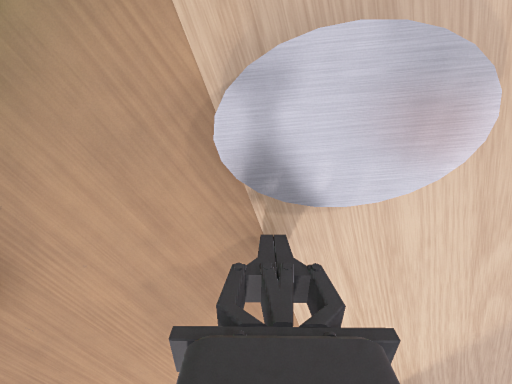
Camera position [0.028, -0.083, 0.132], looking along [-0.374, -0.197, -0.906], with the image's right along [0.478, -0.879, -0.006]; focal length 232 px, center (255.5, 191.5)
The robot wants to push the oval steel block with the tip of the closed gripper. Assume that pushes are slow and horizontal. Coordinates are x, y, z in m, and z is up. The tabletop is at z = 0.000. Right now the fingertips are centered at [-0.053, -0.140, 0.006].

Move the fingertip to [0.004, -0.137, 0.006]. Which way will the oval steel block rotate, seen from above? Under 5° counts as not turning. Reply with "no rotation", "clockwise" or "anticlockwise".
no rotation
